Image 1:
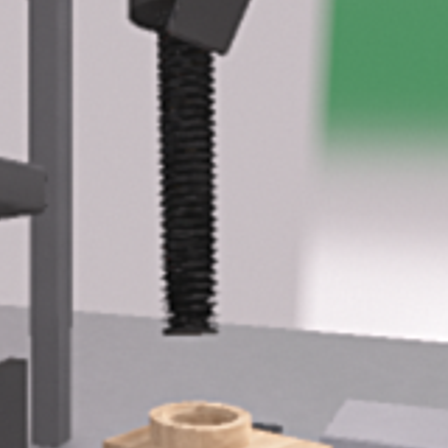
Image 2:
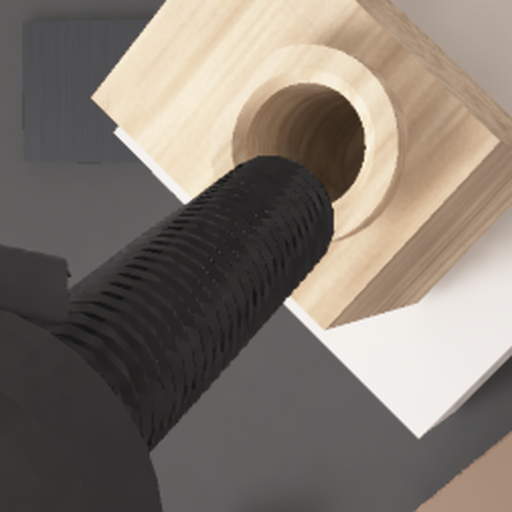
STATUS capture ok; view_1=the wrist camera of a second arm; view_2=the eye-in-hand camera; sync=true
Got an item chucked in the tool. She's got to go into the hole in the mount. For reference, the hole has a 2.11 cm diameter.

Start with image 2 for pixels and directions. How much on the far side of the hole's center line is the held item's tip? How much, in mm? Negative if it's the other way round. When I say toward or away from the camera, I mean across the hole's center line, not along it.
-3
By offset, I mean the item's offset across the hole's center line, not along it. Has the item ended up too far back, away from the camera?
No
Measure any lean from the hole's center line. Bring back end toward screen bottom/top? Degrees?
Toward screen top, 14°
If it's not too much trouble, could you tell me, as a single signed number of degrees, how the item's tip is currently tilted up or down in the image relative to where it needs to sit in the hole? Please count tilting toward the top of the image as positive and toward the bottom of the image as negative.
+14°
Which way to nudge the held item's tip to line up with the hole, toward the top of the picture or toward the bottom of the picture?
up
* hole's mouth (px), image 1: (200, 415)
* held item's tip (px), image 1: (190, 334)
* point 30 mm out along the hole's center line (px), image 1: (203, 324)
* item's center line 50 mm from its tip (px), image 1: (187, 183)
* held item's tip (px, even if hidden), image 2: (273, 217)
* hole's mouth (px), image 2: (302, 146)
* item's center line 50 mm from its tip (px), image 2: (167, 315)
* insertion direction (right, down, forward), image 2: [0.33, -0.21, 0.92]
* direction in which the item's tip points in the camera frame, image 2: [0.31, -0.43, 0.85]
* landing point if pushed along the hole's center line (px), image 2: (315, 217)
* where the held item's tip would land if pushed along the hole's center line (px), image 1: (188, 405)
